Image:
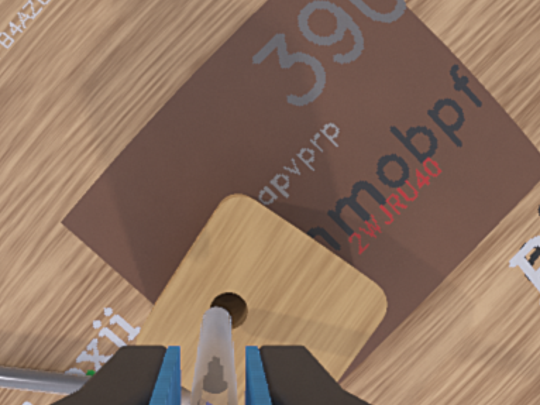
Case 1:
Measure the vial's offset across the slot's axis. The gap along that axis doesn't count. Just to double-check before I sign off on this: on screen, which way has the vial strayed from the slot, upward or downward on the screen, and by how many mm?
Downward, 0.7 mm

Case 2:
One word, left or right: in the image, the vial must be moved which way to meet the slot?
right

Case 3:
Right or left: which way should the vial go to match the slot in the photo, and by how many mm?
Right, 3.4 mm

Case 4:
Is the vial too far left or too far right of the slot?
left
